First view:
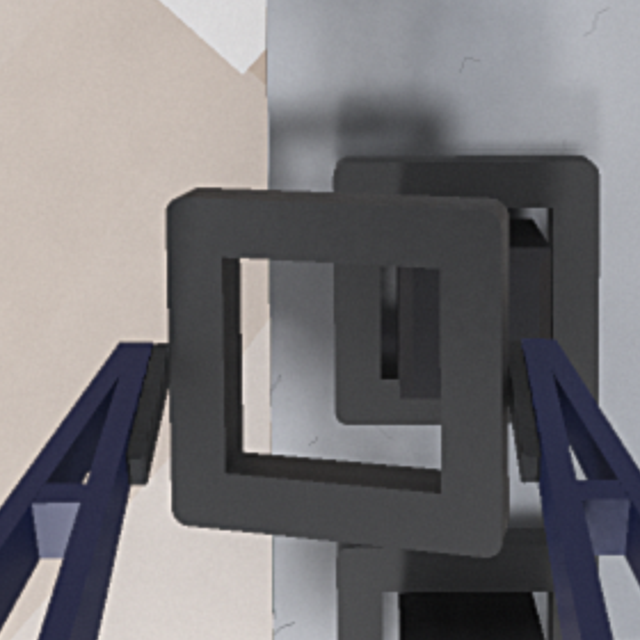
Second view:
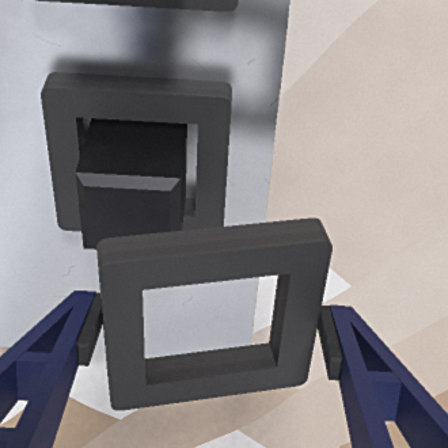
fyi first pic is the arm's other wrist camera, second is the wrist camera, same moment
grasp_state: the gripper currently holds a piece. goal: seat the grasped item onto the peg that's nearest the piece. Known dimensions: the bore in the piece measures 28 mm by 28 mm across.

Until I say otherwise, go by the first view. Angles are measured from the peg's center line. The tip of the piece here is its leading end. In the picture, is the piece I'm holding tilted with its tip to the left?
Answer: No
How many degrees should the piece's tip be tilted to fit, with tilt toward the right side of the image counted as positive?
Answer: -13°
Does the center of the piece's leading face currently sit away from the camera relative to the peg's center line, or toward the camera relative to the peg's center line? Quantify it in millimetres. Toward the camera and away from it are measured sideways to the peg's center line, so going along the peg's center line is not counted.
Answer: 4.7 mm toward
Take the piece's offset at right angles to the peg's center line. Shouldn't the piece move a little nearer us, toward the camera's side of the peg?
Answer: No
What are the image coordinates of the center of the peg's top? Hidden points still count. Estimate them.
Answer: (476, 327)
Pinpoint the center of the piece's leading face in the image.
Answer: (344, 355)
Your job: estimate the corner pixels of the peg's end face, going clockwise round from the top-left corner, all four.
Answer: (412, 265), (539, 264), (539, 389), (413, 390)
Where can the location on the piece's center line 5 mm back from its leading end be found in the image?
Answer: (334, 368)
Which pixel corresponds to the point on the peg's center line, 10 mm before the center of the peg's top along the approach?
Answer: (482, 348)
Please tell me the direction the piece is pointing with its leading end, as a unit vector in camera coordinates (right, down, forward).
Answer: [0.23, -0.06, 0.97]
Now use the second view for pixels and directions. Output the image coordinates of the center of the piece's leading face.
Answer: (208, 306)
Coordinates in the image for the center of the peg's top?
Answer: (128, 221)
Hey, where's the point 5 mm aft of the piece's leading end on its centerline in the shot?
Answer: (213, 324)
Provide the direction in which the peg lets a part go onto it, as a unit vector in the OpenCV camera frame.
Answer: [0.04, -0.67, 0.74]
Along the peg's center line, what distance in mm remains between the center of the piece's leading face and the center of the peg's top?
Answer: 21.7 mm
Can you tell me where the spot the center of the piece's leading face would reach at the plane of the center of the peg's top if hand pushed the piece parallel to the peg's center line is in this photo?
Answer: (212, 234)
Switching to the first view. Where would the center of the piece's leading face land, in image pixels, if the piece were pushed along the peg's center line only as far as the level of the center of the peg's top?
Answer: (347, 310)
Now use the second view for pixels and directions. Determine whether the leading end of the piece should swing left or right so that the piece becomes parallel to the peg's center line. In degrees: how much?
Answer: 13° right
